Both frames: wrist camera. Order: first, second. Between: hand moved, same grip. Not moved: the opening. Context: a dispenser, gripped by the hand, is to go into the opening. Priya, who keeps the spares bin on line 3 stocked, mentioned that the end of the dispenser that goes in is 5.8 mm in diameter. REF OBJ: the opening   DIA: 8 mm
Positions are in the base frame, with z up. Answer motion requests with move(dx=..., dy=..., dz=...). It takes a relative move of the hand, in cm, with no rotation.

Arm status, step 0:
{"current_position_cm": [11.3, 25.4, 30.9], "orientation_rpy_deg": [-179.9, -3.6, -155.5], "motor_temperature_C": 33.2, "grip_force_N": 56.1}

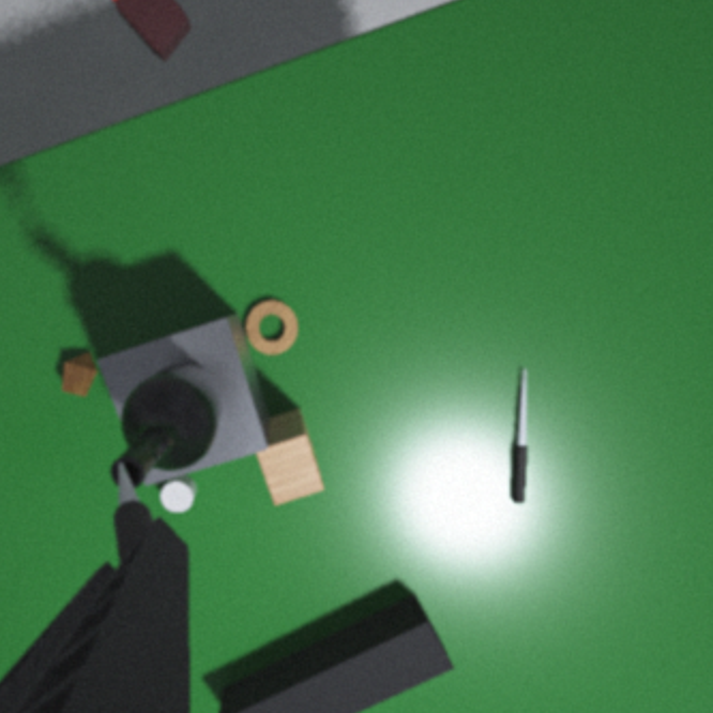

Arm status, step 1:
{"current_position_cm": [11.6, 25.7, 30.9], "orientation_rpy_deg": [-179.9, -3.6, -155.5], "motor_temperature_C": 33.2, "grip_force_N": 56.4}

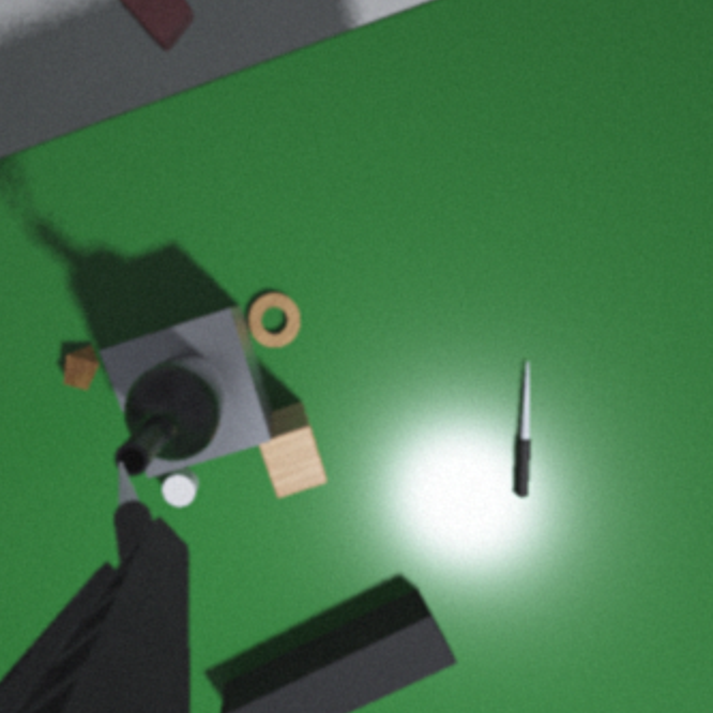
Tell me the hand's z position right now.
30.9
